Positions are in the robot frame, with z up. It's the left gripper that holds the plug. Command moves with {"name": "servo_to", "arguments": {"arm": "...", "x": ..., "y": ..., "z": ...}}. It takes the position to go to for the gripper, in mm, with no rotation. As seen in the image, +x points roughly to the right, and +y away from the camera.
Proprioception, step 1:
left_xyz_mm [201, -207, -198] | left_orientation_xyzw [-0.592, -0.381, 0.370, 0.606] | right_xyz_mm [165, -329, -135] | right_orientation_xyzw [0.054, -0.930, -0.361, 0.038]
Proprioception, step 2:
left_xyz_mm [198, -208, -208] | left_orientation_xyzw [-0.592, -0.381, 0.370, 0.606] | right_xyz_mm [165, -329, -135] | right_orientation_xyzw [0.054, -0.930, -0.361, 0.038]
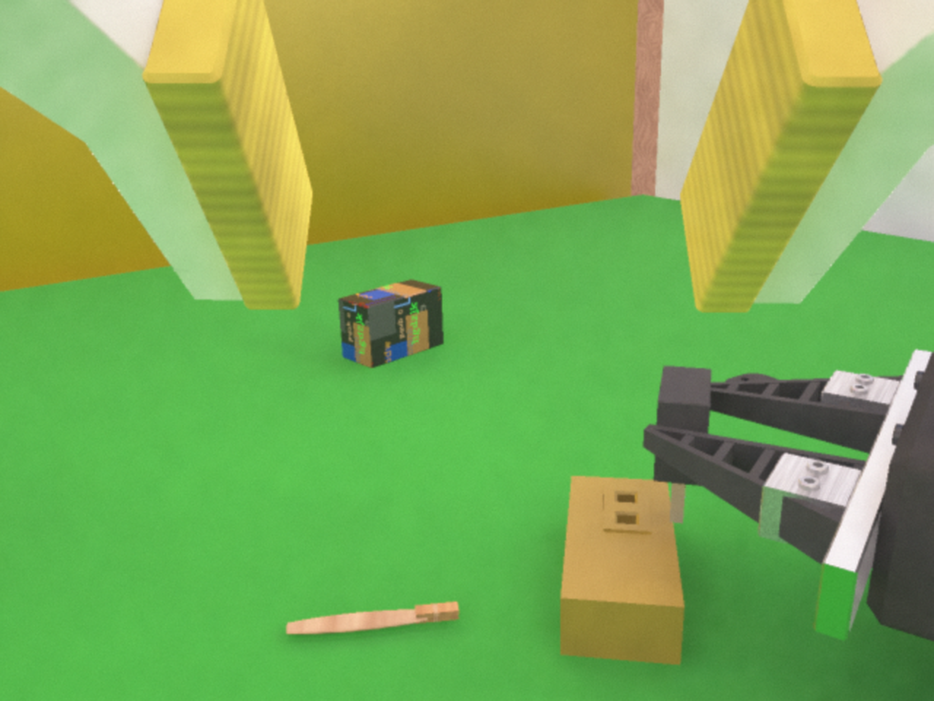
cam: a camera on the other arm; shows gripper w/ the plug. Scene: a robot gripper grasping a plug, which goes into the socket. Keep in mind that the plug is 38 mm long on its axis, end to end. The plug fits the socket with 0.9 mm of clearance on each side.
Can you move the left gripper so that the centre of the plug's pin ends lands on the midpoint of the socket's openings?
{"name": "servo_to", "arguments": {"arm": "left", "x": 184, "y": -204, "z": -211}}
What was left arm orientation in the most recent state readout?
[-0.592, -0.381, 0.370, 0.606]
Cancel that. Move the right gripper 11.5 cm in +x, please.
{"name": "servo_to", "arguments": {"arm": "right", "x": 280, "y": -329, "z": -135}}
